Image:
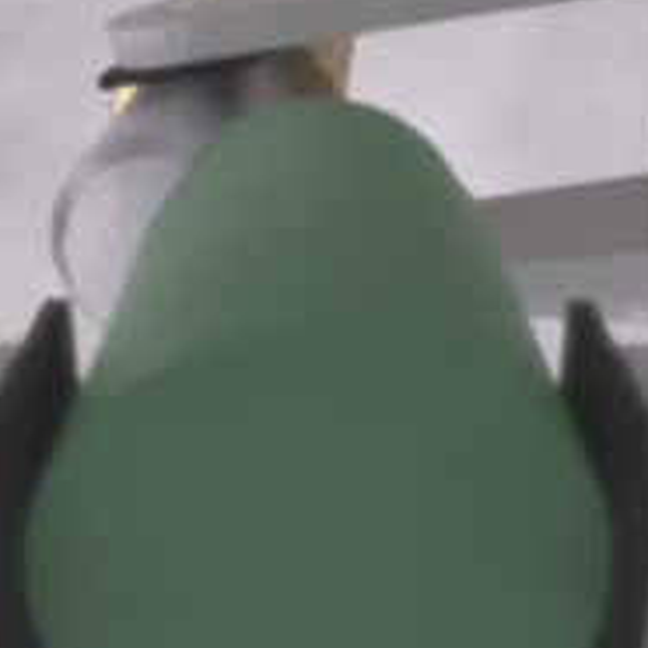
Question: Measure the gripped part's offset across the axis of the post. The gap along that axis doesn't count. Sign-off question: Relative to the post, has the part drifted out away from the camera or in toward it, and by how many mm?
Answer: In toward the camera, 6.3 mm
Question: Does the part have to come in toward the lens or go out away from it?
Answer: out
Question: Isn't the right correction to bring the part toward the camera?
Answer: No
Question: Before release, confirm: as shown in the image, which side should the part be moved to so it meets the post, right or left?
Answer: Left
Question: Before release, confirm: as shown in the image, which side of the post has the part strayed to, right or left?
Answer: Right
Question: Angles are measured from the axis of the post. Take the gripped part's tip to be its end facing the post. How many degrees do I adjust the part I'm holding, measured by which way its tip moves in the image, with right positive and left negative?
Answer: 3°
